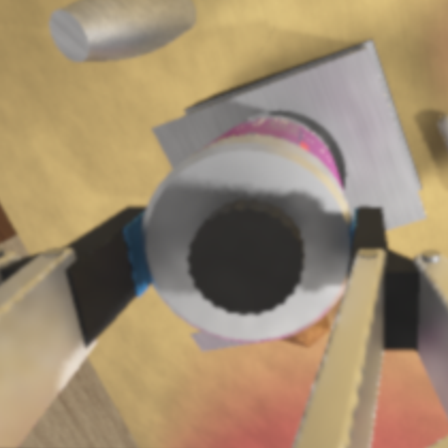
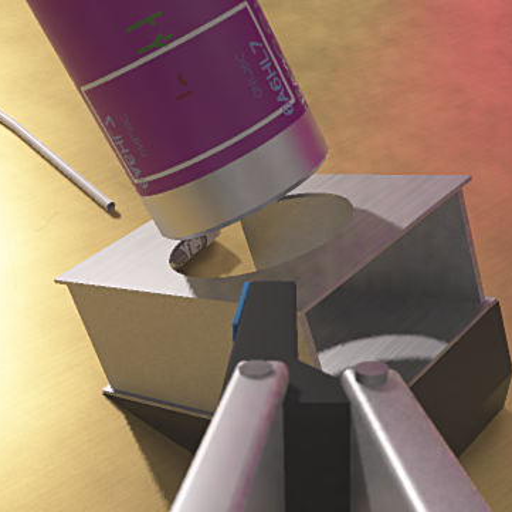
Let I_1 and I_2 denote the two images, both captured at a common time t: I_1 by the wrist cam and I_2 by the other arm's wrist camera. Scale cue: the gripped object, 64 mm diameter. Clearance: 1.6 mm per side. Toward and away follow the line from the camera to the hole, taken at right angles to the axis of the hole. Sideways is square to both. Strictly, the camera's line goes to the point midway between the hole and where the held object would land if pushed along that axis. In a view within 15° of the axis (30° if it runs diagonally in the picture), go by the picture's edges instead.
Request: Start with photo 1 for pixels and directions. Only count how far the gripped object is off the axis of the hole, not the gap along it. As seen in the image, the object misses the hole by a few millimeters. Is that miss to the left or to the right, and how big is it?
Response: To the left, 3 mm
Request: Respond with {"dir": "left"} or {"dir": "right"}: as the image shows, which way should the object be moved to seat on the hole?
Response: {"dir": "right"}
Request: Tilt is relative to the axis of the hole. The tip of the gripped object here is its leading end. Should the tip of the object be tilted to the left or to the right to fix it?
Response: The tip should be tilted to the right.
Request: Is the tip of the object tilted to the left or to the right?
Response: The tip is tilted to the left.
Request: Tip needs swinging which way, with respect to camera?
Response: Toward the camera.
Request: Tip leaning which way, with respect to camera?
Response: Away from the camera.
